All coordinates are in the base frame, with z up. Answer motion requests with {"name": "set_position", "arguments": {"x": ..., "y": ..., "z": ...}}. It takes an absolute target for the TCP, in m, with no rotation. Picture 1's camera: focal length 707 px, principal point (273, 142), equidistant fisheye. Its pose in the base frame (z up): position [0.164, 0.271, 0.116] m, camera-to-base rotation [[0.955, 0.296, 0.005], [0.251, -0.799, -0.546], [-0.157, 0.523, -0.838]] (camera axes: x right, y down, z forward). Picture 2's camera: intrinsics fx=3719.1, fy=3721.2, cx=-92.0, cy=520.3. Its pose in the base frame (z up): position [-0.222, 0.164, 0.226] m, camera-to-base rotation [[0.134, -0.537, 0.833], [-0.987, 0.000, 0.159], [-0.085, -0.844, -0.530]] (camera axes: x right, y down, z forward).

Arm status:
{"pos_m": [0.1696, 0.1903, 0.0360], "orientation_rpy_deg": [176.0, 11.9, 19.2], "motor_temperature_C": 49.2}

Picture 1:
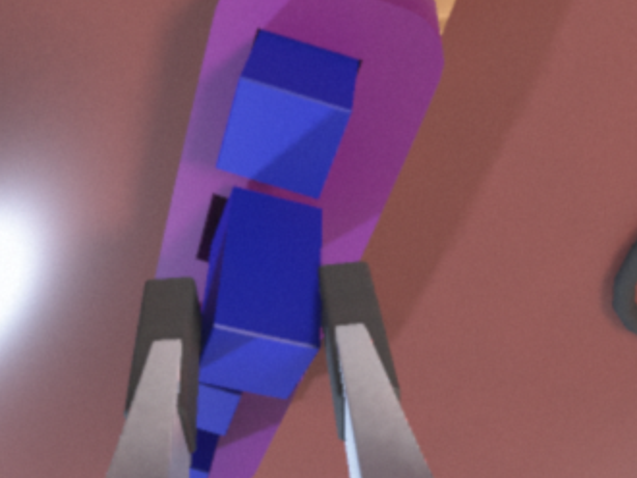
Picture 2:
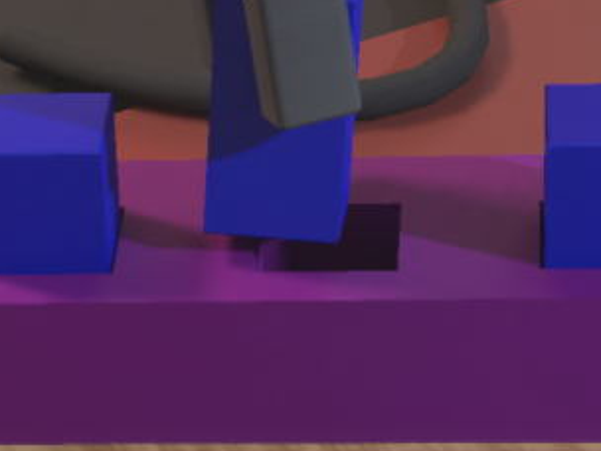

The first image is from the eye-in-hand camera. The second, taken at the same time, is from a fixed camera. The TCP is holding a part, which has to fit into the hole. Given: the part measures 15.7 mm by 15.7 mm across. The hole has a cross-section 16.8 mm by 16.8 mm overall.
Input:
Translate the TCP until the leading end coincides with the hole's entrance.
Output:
{"name": "set_position", "arguments": {"x": 0.1674, "y": 0.1843, "z": 0.0343}}

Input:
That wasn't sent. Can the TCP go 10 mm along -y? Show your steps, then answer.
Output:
Now at [0.1696, 0.1903, 0.0360]
Move by [0.0000, -0.0100, 0.0000]
x: 0.1696 + 0.0000 = 0.1696
y: 0.1903 - 0.0100 = 0.1803
z: 0.0360 + 0.0000 = 0.0360
=> {"name": "set_position", "arguments": {"x": 0.1696, "y": 0.1803, "z": 0.0360}}

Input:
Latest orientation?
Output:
[176.0, 11.9, 19.2]
